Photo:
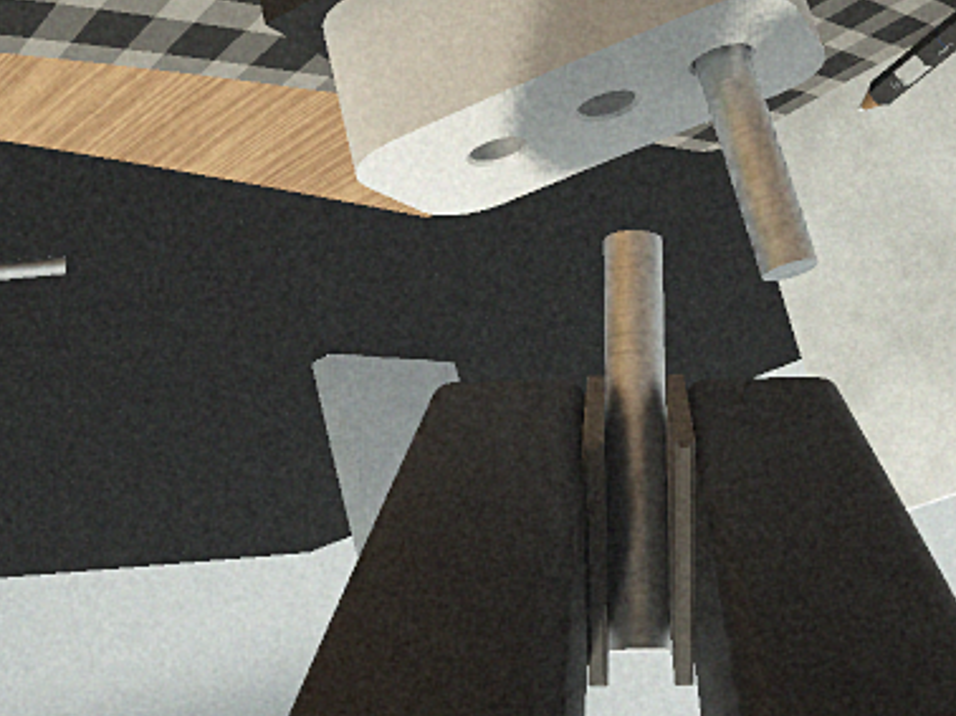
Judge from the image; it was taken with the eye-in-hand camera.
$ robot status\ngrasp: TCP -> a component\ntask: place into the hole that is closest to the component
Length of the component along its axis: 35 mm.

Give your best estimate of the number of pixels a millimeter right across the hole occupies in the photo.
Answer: 10.9

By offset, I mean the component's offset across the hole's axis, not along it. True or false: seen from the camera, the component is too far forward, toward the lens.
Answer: True

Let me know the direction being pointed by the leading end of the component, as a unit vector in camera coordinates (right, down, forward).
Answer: [-0.01, -0.98, 0.18]

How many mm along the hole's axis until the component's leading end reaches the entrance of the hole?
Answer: 14 mm

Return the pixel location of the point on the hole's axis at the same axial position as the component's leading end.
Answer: (649, 246)

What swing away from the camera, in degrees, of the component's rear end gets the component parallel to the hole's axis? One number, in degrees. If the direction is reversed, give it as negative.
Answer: 3

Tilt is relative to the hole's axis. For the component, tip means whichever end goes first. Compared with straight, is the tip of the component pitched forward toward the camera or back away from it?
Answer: The tip is pitched back away from the camera.

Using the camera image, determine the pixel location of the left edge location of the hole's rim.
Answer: (579, 114)

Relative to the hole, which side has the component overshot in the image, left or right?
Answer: Left

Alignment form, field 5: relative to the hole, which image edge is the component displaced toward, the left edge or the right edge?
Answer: Left edge

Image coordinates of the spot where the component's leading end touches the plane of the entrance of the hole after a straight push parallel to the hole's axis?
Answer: (591, 98)

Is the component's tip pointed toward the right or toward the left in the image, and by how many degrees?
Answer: Toward the right, 14°

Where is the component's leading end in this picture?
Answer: (632, 240)
